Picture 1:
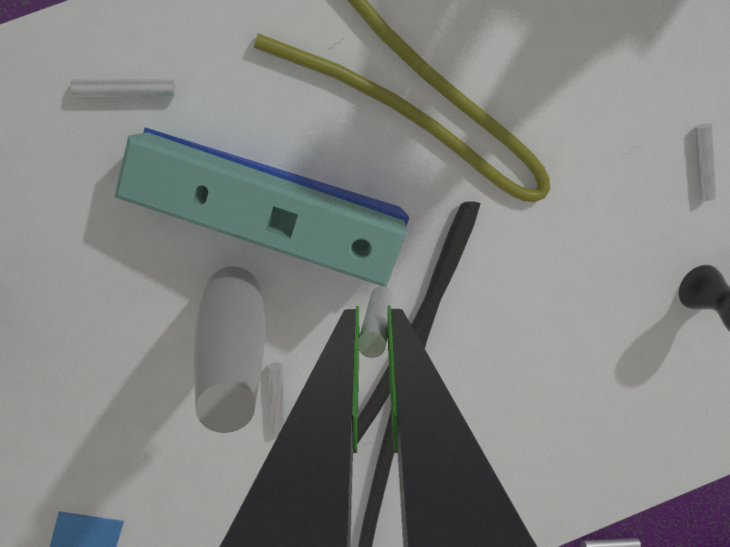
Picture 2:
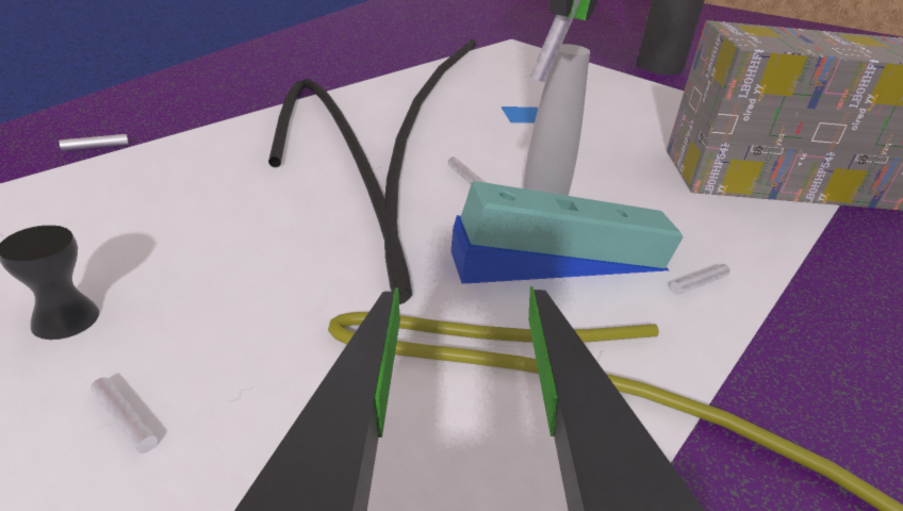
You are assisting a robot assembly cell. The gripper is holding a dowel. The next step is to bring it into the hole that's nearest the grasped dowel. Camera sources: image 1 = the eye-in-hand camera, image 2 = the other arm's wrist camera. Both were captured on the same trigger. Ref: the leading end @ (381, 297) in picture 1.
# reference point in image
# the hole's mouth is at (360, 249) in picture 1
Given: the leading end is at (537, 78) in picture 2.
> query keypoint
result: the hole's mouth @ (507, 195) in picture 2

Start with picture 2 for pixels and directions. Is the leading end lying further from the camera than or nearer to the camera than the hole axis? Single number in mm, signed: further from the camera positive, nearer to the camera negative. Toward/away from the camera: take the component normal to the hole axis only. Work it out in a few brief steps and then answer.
Picture 2: leading end at (537, 78), hole at (507, 195)
Picture 1: leading end at (381, 297), hole at (360, 249)
Let g be the gap along the axis, d the offset away from picture 2's camera, and s the offset to the right in picture 2
s ≈ -4.5 mm
In picture 2 it looks 44.5 mm out along the axis: 0.91 g + 0.41 d = 44.5
In picture 1 it looks 6.1 mm across the axis (right is positive): -0.65 d - 0.76 s = 6.1
Solving: g = 50.8 mm, d = -4.1 mm
Final answer: -4.1
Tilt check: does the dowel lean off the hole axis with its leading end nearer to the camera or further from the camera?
Nearer
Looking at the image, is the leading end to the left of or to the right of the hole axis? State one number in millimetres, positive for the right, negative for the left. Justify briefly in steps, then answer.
Leading end at (537, 78), hole at (507, 195)
Gap along the axis ≈ 50.8 mm
Pushed straight in, it lands at (496, 196)
Its miss has a component of 10.7 px to the left
Scale that way ≈ 2.39 px/mm
Offset = 10.7 / 2.39 = 4.5 mm
Final answer: -4.5
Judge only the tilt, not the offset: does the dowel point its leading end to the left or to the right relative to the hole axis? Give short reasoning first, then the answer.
Leading end at (537, 78)
20 mm back along its center line: (560, 25)
If it were straight, that would be at (556, 24)
The difference has a component of 4.1 px to the right
At about 2.81 px/mm, that's 4.1 / 2.81 = 1.5 mm
Its back end leans asin(1.5 / 20) = 4° that way, so its leading end points to the left
Final answer: Left
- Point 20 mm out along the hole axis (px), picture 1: (360, 264)
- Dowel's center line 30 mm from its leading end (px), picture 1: (372, 340)
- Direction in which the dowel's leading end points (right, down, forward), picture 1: [0.09, -0.27, 0.96]
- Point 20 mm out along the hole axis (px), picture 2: (523, 153)
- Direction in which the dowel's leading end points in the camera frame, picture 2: [-0.35, 0.81, 0.48]
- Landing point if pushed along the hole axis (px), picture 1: (378, 249)
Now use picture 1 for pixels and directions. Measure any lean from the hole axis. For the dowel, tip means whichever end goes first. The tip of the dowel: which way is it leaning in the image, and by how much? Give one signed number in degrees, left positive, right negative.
-5°
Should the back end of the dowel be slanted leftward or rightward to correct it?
It should be slanted rightward.
